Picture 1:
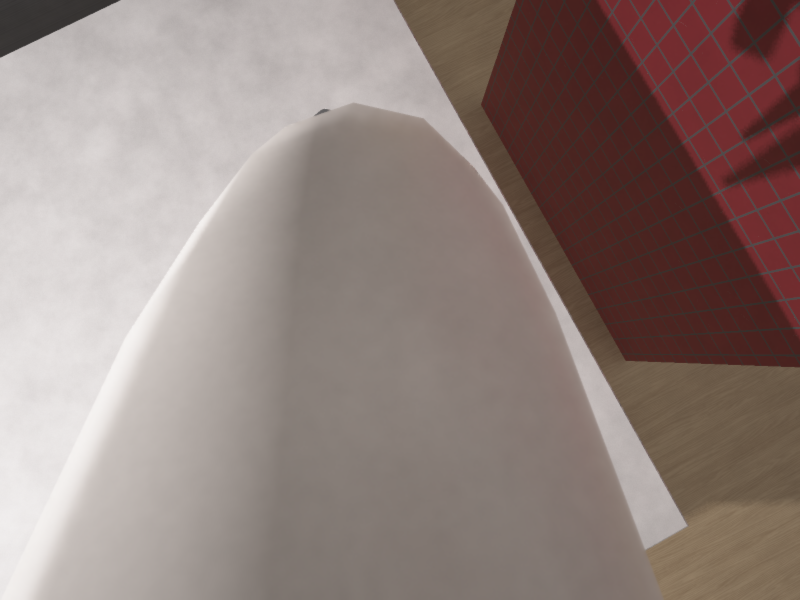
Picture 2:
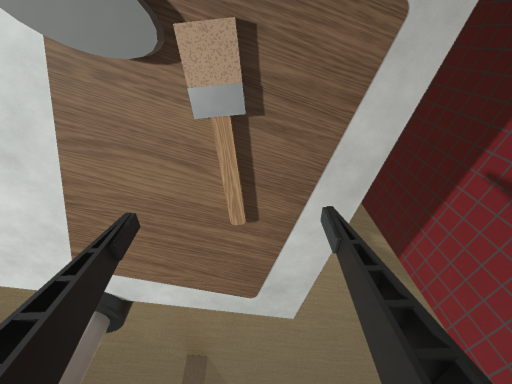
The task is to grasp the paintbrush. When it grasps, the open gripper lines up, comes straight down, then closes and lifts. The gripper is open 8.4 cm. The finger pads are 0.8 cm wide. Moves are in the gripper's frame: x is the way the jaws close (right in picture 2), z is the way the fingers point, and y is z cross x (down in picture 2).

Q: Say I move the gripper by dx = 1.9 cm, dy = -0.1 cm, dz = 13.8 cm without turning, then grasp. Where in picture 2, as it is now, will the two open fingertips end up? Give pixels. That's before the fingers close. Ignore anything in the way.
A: [215, 123] and [304, 120]

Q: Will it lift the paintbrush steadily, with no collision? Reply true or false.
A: false

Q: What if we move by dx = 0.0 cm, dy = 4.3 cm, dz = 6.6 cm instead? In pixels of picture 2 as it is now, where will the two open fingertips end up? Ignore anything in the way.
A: [186, 208] and [293, 204]

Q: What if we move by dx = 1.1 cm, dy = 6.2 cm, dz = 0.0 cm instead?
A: [186, 298] and [326, 293]
